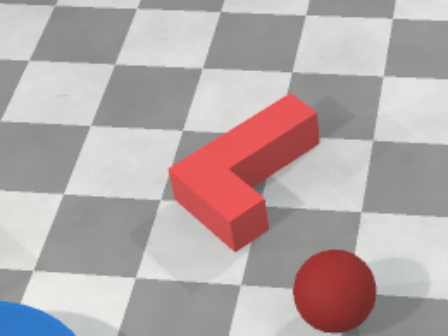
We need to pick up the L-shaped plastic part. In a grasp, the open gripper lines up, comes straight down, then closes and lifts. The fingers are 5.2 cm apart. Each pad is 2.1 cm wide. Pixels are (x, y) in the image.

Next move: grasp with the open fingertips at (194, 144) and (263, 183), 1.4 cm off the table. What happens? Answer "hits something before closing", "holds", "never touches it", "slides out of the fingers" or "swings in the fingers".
holds
